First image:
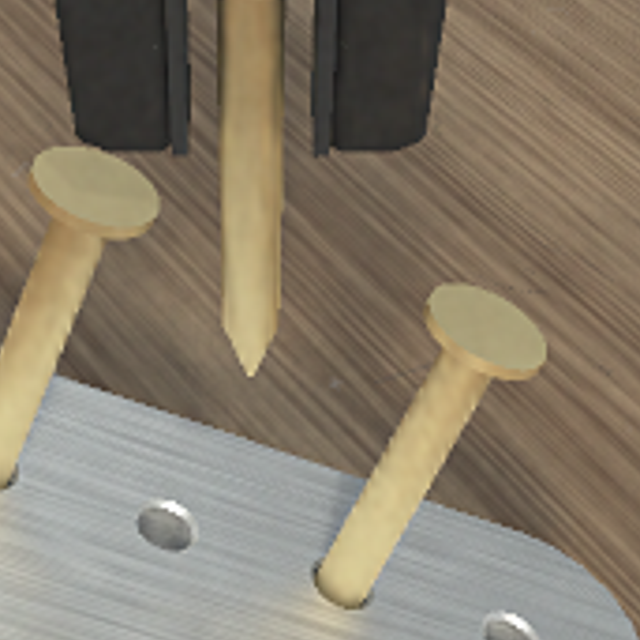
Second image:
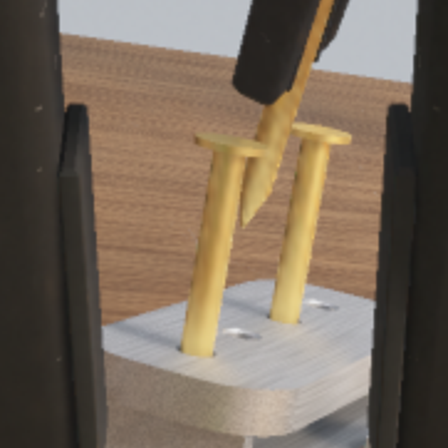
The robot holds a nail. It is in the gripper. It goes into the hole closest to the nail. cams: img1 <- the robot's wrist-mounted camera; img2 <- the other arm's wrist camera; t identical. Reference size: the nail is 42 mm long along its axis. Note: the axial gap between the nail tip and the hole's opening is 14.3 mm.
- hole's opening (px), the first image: (166, 525)
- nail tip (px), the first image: (250, 373)
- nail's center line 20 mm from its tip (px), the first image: (250, 194)
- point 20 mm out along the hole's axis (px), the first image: (257, 336)
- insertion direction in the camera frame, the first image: [-0.36, 0.82, 0.45]
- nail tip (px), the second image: (242, 226)
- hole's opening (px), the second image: (242, 334)
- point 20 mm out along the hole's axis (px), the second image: (267, 191)
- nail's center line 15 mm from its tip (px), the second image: (271, 136)
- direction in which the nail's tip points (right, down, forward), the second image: [-0.25, 0.72, 0.65]
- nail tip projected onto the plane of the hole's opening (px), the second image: (225, 326)
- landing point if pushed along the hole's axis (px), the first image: (188, 502)
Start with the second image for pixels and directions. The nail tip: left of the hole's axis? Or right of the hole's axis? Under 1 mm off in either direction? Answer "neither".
left
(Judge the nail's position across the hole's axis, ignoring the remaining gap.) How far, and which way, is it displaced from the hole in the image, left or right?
2.5 mm left
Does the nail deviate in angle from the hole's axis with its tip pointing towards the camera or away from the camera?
away
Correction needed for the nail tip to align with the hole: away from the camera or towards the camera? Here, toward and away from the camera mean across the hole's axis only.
towards
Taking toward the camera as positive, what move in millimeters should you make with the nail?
2.7 mm
